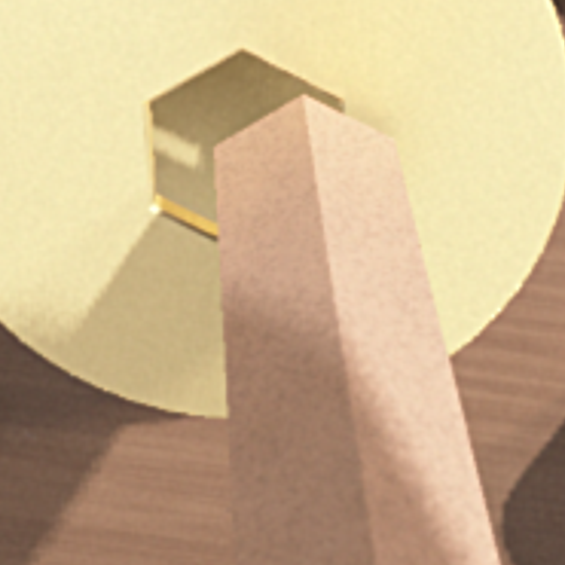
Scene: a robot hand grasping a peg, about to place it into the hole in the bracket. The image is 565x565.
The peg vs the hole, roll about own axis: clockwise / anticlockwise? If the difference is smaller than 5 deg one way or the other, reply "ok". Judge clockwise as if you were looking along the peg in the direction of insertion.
ok
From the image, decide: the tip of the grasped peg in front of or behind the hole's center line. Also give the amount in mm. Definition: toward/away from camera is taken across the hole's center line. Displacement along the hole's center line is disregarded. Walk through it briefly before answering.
Tip at [305, 186], hole at [245, 156]
Gap along the axis ≈ 2.6 mm
Pushed straight in, it lands at [305, 177]
Its miss has a component of 15.3 px away from the viewer
Scale that way ≈ 7.43 px/mm
Offset = 15.3 / 7.43 = 2.1 mm
Answer: Behind, 2.1 mm
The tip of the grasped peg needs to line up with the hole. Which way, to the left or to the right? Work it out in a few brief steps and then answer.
Tip at [305, 186], hole at [245, 156]
Gap along the axis ≈ 2.6 mm
Pushed straight in, it lands at [305, 177]
Its miss has a component of 61.9 px to the right
Scale that way ≈ 8.2 px/mm
Offset = 61.9 / 8.2 = 7.5 mm
Answer: Left
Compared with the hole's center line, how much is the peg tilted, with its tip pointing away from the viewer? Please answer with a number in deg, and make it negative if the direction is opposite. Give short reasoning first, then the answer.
If it were straight, the peg would be seen about 26° from end-on
It's seen about 25° from end-on
Its tail end leans 26 - 25 = 1° toward the viewer, so its tip points away from the viewer
Answer: +1
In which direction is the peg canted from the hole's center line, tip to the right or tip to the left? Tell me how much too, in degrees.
Left, 5 deg
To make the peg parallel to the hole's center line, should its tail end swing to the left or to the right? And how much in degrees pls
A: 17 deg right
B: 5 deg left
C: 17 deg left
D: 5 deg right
B
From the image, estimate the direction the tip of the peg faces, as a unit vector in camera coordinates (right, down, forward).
[-0.08, -0.46, 0.88]
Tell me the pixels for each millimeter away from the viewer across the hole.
7.5
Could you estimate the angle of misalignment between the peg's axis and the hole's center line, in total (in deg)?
5 deg
